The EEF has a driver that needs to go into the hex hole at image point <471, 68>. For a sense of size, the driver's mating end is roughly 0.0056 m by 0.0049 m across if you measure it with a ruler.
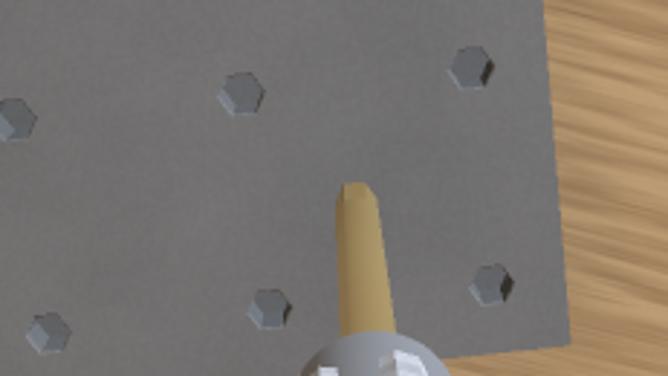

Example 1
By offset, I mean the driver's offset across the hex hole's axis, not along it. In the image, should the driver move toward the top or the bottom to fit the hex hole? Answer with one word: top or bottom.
top

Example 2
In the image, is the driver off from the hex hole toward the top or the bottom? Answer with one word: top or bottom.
bottom

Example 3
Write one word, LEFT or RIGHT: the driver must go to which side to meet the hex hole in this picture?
RIGHT
